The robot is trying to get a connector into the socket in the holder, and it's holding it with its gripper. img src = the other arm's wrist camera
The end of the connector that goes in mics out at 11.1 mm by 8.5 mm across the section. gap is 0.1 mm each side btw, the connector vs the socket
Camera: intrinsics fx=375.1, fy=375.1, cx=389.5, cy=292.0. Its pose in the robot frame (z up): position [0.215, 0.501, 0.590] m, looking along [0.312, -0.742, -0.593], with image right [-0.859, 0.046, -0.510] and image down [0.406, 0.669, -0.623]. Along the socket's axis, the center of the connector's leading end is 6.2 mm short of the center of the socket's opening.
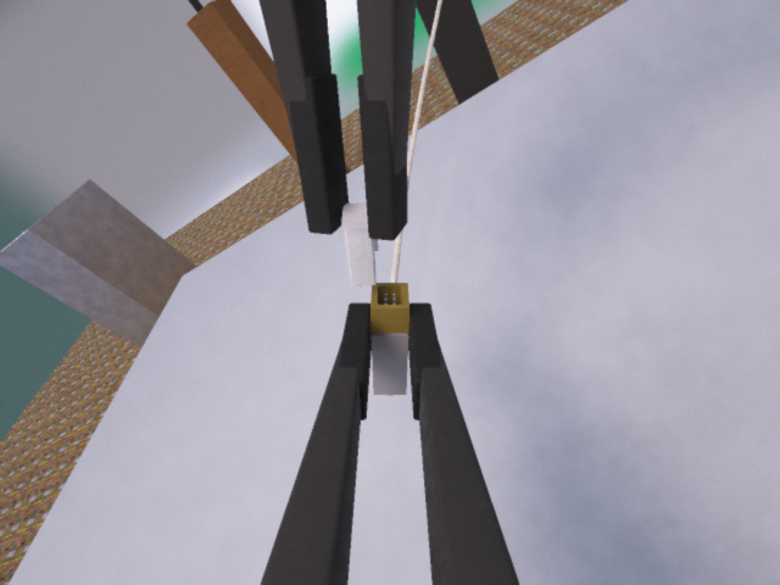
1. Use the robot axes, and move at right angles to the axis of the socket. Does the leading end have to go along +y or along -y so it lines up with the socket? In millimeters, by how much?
+y, 2.6 mm
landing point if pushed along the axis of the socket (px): (364, 291)
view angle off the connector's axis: 54°
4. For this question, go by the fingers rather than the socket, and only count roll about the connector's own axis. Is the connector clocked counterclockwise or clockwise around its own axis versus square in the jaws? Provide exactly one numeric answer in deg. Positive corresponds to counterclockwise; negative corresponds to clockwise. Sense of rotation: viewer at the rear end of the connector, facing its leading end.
+21
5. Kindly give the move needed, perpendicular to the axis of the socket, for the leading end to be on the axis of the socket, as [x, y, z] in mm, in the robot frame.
[-7.9, 2.6, -4.3]
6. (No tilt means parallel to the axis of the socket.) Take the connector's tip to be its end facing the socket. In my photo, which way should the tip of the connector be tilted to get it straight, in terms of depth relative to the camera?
Toward the camera
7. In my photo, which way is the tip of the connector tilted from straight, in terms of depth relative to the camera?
Away from the camera
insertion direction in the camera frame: [0.00, 0.82, 0.57]
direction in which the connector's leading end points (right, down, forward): [0.04, 0.77, 0.63]
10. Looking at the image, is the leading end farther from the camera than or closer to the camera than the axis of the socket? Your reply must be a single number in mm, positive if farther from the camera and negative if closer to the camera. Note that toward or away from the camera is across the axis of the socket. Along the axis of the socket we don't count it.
+2.5
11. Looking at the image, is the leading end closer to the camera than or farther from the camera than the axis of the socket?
farther
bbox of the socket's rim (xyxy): [377, 286, 402, 304]
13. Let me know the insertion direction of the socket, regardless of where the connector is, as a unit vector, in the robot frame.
[0.51, 0.13, -0.85]
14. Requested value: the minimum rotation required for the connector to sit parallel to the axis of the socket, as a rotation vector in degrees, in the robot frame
[4, -2, 2]
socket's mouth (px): (390, 294)
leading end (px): (363, 276)
